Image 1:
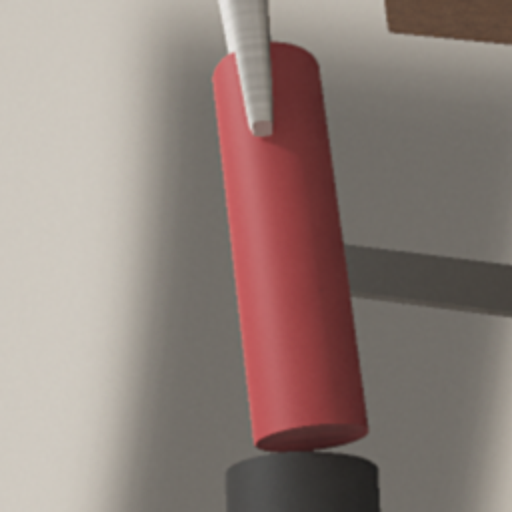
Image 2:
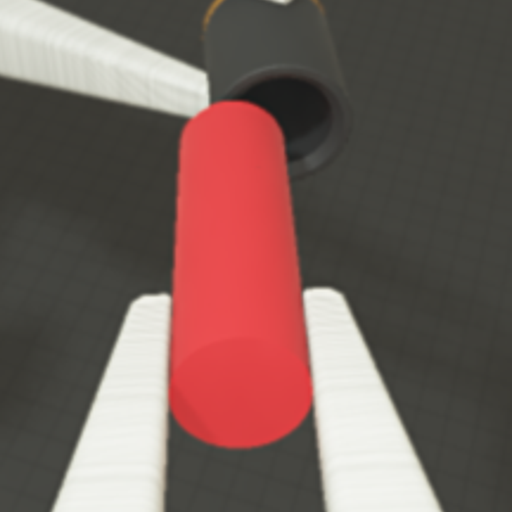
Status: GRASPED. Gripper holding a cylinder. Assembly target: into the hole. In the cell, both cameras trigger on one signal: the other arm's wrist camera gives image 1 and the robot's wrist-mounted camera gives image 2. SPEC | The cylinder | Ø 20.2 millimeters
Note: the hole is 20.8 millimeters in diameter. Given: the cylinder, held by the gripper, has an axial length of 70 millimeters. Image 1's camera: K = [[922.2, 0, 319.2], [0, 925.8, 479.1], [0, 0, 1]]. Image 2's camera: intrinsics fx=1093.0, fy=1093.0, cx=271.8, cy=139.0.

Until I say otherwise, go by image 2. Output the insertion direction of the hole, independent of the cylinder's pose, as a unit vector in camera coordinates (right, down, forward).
[-0.09, -0.56, 0.82]
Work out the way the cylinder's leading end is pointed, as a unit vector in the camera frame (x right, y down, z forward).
[-0.05, -0.49, 0.87]
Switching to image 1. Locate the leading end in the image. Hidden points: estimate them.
(312, 438)
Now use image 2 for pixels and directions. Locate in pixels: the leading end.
(232, 147)
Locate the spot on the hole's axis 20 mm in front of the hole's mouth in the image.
(293, 187)
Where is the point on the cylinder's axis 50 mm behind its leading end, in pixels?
(237, 304)
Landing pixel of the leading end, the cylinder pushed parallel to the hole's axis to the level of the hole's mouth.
(231, 138)
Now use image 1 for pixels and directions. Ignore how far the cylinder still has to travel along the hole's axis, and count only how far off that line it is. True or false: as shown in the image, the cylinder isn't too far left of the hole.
True
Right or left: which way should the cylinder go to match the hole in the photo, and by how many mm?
Left, 2.0 mm
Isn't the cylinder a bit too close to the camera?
Yes
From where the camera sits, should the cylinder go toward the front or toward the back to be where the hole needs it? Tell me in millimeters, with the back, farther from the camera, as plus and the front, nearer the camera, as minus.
+10.2 mm
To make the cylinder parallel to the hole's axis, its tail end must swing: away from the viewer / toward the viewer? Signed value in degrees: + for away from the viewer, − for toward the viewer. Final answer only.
2.5
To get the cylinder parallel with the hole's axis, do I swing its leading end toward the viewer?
Yes
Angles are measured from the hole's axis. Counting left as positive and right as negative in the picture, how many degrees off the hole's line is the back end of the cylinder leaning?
5.1°
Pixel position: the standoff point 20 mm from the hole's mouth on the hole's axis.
(298, 367)
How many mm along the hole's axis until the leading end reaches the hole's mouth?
3.1 mm
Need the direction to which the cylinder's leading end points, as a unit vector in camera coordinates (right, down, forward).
[0.12, 0.98, -0.18]
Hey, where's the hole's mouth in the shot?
(302, 470)
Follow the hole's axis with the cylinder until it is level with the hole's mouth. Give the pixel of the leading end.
(312, 456)
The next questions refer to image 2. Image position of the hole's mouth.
(282, 127)
